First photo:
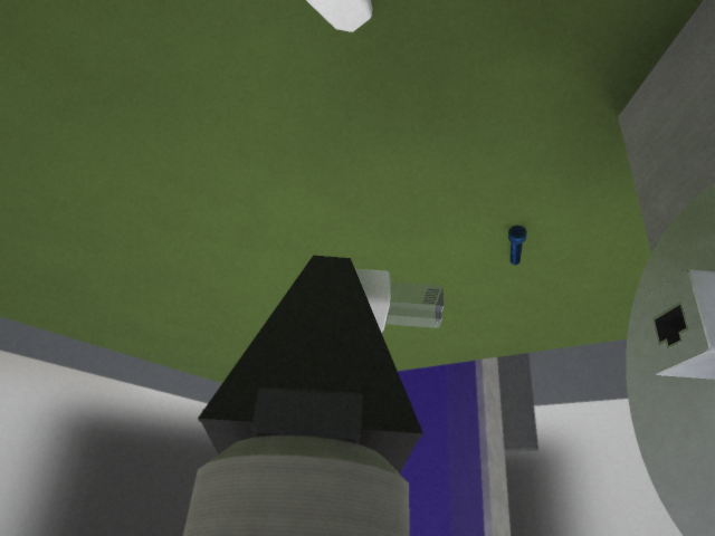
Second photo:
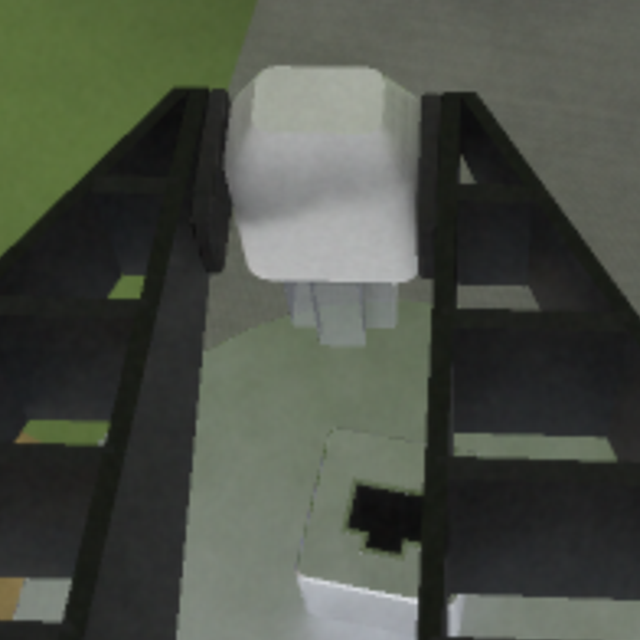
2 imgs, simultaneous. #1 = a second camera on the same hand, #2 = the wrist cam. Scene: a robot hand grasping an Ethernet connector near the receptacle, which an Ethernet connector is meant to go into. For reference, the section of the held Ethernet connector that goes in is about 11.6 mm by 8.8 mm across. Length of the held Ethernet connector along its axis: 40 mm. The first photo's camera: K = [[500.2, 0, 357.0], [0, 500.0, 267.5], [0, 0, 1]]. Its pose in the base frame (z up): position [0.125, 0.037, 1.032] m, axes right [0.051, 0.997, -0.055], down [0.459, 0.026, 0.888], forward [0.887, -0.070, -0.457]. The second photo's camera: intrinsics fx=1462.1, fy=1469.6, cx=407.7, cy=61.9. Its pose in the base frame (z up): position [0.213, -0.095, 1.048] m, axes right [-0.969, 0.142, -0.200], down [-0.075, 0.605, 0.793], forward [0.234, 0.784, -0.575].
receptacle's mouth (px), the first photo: (669, 323)
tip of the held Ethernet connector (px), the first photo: (439, 306)
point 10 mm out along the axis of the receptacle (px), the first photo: (635, 321)
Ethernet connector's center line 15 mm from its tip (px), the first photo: (386, 302)
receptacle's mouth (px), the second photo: (390, 513)
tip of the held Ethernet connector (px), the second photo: (346, 301)
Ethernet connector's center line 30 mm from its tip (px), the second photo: (326, 158)
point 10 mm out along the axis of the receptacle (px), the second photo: (388, 489)
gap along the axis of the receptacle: 64.7 mm
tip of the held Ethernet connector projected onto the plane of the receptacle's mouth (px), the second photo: (373, 503)
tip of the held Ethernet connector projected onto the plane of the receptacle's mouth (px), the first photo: (662, 323)
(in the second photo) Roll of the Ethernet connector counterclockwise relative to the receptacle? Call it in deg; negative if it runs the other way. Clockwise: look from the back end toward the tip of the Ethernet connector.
9
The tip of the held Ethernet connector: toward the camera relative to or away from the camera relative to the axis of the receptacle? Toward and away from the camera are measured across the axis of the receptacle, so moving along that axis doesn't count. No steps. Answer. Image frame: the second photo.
away
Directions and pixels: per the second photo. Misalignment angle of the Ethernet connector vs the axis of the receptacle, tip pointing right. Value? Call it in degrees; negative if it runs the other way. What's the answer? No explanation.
0
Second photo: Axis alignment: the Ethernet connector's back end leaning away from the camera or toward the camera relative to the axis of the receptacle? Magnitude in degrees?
0°
